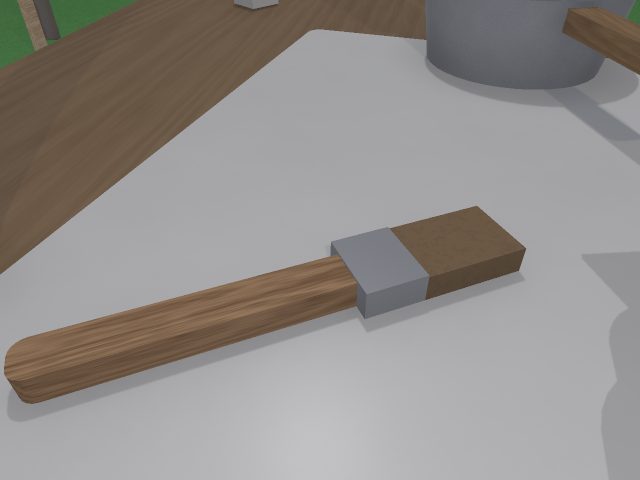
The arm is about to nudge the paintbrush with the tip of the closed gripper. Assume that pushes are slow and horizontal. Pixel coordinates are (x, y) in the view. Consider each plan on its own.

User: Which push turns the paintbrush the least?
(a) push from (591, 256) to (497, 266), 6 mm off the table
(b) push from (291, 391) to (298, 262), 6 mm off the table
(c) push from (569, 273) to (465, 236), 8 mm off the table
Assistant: (a)

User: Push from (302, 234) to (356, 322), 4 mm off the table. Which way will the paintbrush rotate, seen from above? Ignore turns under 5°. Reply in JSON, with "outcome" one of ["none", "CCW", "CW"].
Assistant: {"outcome": "CW"}

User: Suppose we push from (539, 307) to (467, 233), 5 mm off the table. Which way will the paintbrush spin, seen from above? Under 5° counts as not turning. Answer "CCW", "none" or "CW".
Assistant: CCW

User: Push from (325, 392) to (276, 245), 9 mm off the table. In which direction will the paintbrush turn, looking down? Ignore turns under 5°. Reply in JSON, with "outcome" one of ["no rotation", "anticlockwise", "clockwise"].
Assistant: {"outcome": "clockwise"}

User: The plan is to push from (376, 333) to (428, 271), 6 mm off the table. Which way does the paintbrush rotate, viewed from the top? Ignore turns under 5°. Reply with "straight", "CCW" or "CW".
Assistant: CCW

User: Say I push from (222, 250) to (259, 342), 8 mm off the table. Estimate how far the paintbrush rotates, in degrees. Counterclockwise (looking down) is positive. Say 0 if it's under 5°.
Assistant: 22
